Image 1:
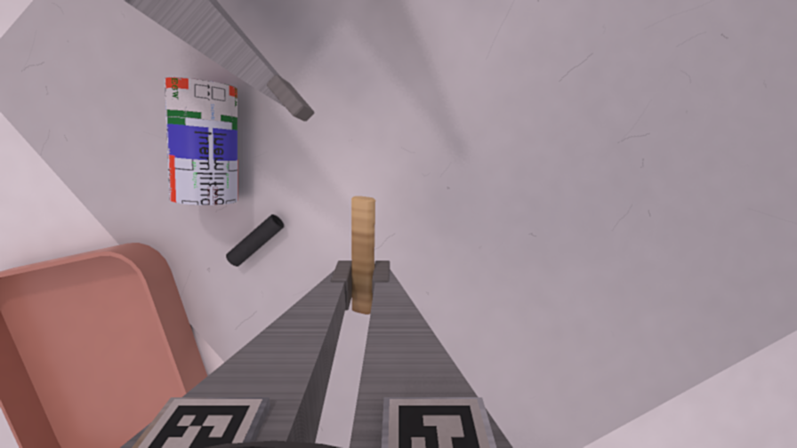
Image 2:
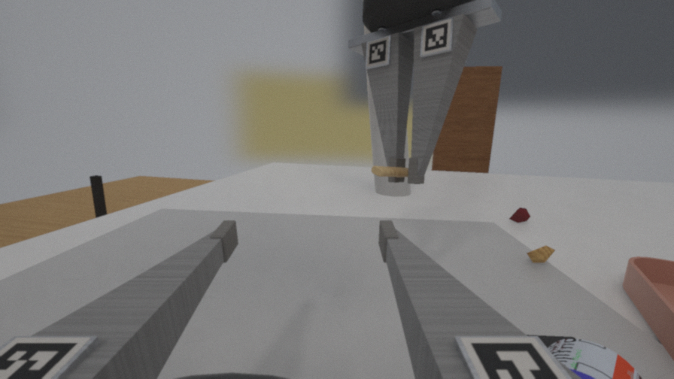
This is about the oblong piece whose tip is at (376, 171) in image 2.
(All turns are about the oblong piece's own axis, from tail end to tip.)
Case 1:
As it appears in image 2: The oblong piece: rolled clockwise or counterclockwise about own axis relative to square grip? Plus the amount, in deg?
19° clockwise
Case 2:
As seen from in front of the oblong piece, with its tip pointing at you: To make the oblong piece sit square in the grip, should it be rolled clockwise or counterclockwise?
Counterclockwise
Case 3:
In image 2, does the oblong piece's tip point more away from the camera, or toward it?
Toward
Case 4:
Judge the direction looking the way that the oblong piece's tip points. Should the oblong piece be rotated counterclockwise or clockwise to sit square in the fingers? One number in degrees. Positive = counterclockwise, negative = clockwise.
-19
